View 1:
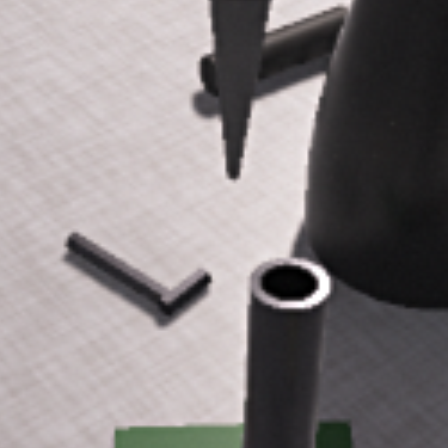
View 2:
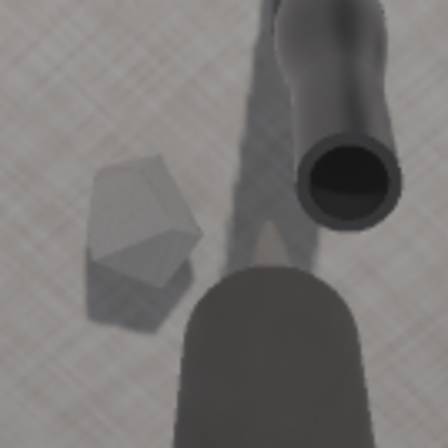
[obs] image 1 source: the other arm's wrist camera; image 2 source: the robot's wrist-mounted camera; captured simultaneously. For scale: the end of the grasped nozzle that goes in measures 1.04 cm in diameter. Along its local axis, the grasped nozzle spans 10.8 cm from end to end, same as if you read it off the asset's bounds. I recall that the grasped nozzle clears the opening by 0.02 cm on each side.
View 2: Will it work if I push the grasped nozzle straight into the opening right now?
No. Tilt the grasped nozzle's back end 3 deg to the far side, pivoting on its leading end. Shift the grasped nozzle 10.6 mm right and 2.6 mm to the far side. Then guide it straight in.
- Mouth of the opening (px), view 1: (289, 282)
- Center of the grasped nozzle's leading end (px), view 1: (233, 177)
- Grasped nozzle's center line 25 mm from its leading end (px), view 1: (238, 38)
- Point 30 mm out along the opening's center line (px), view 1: (299, 138)
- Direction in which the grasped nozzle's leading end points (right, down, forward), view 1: [-0.04, 0.78, 0.62]
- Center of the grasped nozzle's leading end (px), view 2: (268, 229)
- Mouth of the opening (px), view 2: (348, 183)
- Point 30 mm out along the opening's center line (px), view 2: (360, 276)
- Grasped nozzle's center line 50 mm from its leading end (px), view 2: (272, 412)
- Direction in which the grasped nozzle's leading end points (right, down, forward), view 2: [0.02, -0.23, 0.97]
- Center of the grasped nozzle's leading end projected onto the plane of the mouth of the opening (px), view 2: (268, 169)
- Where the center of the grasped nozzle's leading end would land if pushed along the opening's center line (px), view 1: (230, 271)
